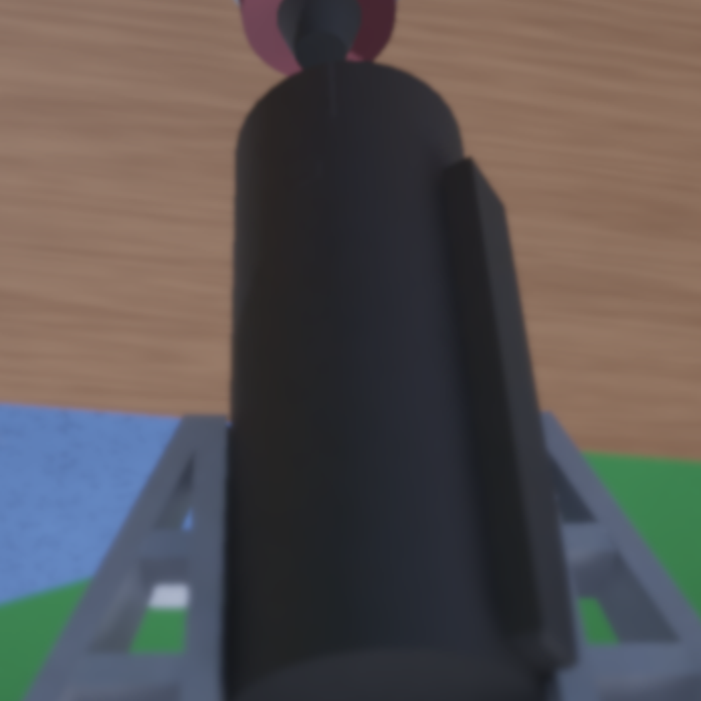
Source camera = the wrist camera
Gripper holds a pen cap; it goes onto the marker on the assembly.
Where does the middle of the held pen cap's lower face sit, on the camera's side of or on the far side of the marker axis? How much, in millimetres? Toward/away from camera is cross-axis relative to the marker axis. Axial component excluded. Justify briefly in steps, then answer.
Leading end at (349, 158), marker at (320, 53)
Gap along the axis ≈ 10.8 mm
Pushed straight on, it lands at (344, 74)
Its miss has a component of 22.3 px away from the camera
Scale that way ≈ 9.1 px/mm
Offset = 22.3 / 9.1 = 2.5 mm
Answer: 2.5 mm to the far side

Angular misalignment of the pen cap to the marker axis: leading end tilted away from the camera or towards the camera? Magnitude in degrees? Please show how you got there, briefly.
If it were straight, the pen cap would be seen about 43° from end-on
It's seen about 39° from end-on
Its tail end leans 43 - 39 = 4° towards the camera, so its leading end points away from the camera
Answer: 4° away
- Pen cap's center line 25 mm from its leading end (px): (362, 373)
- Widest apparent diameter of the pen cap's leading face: 228 px
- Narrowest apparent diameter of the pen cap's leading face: 186 px
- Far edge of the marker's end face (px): (322, 75)
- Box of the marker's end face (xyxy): [294, 31, 346, 75]
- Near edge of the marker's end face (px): (319, 31)
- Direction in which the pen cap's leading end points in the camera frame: [-0.04, -0.82, 0.57]
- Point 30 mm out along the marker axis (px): (332, 312)
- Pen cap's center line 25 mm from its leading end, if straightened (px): (362, 390)
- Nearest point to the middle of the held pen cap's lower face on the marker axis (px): (324, 138)
